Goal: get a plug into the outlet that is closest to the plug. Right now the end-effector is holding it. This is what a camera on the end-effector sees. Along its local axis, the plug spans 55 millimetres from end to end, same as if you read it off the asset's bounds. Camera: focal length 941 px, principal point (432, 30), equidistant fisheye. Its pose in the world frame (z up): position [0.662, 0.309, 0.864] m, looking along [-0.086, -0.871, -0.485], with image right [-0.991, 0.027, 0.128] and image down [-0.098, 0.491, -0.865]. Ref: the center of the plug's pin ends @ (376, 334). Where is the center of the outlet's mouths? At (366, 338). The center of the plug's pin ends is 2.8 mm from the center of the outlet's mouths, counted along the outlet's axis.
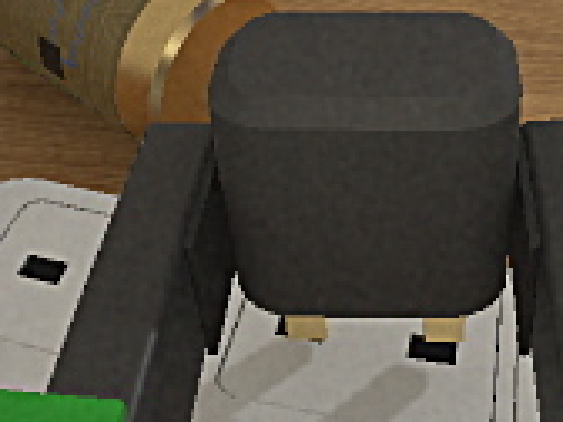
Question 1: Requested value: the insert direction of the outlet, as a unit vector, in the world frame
[0.00, 0.00, -1.00]

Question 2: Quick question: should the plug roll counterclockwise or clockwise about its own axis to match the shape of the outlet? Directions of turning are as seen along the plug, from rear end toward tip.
Clockwise

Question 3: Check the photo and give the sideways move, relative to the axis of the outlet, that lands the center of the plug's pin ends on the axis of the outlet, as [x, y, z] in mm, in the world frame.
[1.4, -1.4, 0.0]

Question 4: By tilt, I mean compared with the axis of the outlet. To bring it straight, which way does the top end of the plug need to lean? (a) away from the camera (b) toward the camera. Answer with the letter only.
a

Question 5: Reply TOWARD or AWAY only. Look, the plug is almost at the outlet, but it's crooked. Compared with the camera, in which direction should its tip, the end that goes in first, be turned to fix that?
TOWARD

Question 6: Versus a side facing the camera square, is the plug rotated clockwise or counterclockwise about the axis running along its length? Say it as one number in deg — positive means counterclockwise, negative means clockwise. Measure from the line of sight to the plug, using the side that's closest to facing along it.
-4

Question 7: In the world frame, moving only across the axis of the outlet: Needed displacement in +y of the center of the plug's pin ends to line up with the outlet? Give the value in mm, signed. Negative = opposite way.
-1.4

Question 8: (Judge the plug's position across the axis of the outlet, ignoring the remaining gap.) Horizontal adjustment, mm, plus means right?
-1.4 mm

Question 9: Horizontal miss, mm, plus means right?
1.4 mm

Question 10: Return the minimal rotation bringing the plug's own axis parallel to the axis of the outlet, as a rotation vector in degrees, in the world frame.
[2, -7, 0]

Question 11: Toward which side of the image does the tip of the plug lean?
Right

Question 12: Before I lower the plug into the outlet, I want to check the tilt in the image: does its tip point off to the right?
Yes
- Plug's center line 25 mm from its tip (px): (371, 224)
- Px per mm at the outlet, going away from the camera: 4.4
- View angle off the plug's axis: 40 deg
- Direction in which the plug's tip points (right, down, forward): [-0.01, 0.85, 0.52]
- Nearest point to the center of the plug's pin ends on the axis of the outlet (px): (368, 327)
